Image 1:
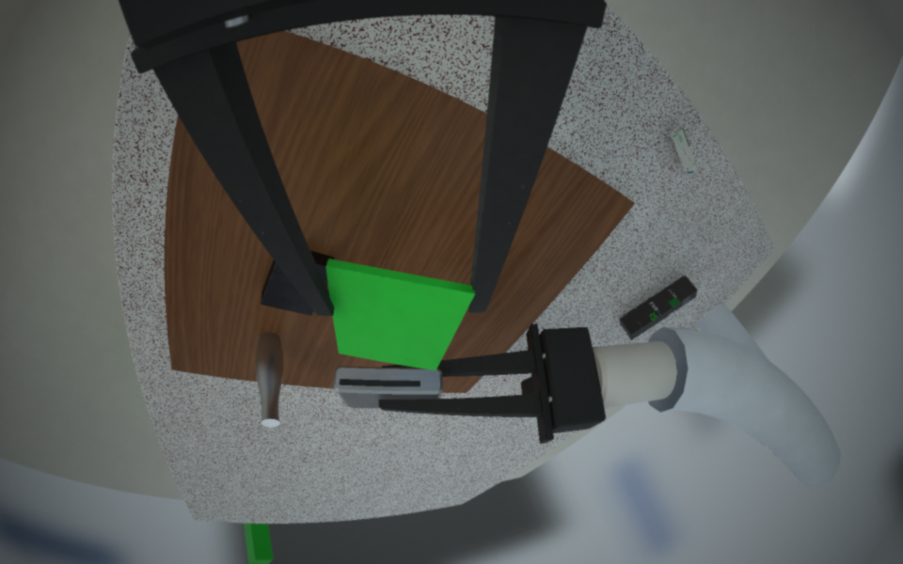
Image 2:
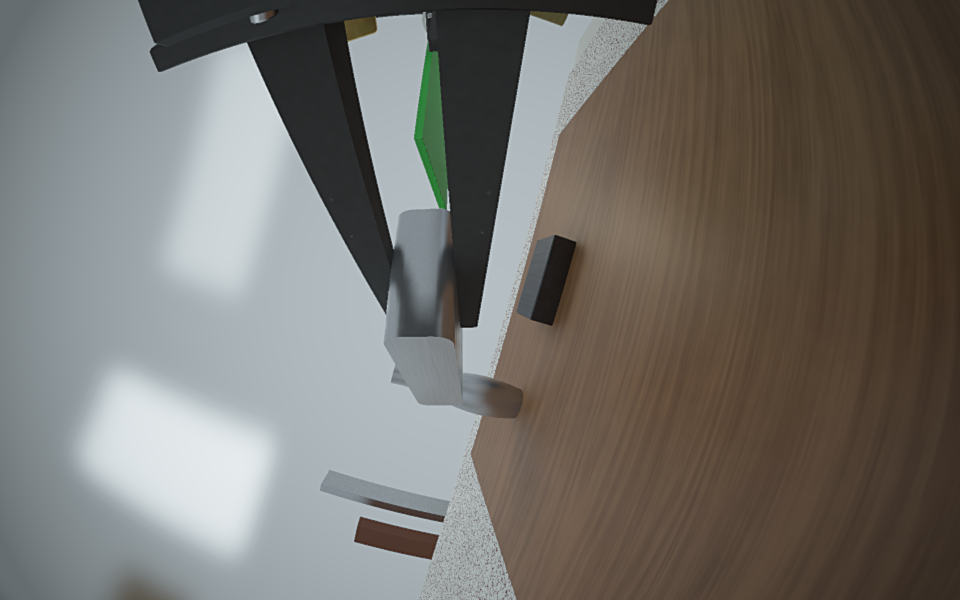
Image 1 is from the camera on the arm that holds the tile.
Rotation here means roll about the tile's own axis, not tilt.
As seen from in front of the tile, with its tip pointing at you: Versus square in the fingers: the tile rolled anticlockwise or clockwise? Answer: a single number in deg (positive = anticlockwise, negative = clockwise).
7
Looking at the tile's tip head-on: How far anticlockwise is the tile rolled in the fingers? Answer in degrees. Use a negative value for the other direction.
7
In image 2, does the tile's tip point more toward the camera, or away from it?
Toward
